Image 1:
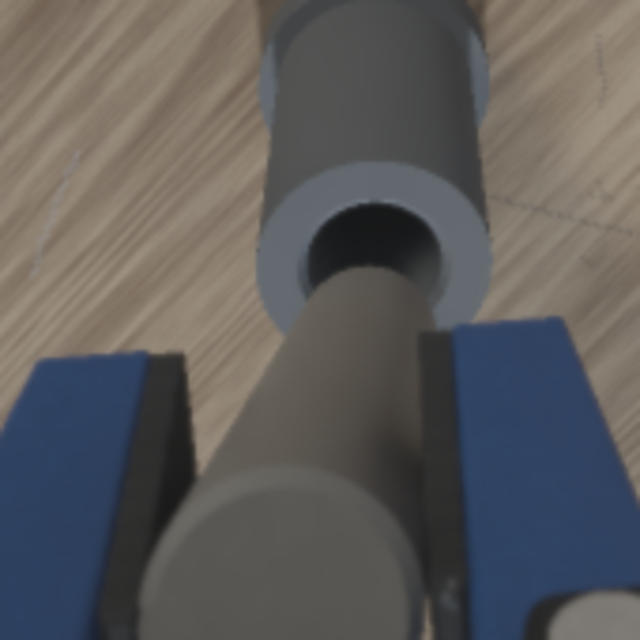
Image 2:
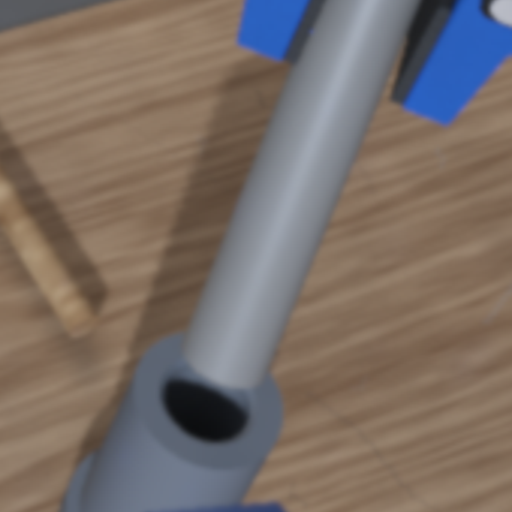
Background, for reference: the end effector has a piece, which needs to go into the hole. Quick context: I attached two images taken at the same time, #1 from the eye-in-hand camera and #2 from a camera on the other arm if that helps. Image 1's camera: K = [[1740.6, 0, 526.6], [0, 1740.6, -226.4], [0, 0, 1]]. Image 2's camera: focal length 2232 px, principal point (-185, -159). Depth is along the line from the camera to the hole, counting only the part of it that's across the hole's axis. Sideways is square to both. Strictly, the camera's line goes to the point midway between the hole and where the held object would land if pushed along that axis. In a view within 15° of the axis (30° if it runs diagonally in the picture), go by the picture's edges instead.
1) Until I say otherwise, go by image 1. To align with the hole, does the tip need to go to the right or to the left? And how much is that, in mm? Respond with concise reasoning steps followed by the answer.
Tip at (367, 338), hole at (374, 267)
Gap along the axis ≈ 9.9 mm
Pushed straight in, it lands at (367, 273)
Its miss has a component of 6.6 px to the left
Scale that way ≈ 11.25 px/mm
Offset = 6.6 / 11.25 = 0.6 mm
Final answer: Right, 0.6 mm

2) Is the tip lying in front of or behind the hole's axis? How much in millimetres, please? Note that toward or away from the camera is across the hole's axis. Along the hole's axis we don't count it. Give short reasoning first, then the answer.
Image 1: tip at (367, 338), hole at (374, 267)
Image 2: tip at (221, 364), hole at (208, 399)
Let g be the gap along the axis, d the offset away from image 1's camera, and s the offset to the right in image 1
s ≈ -0.6 mm
In image 1 it looks 5.7 mm out along the axis: 0.53 g + 0.85 d = 5.7
In image 2 it looks 4.9 mm out along the axis: 0.55 g - 0.83 d + 0.06 s = 4.9
Solving: g = 9.8 mm, d = 0.6 mm
Final answer: Behind, 0.6 mm

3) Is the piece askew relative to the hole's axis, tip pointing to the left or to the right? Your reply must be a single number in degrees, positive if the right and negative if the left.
2

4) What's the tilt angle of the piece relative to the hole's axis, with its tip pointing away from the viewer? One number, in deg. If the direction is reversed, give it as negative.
26
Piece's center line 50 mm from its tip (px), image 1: (325, 474)
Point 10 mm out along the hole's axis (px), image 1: (374, 332)
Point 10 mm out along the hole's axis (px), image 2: (227, 362)
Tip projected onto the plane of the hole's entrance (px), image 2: (203, 400)
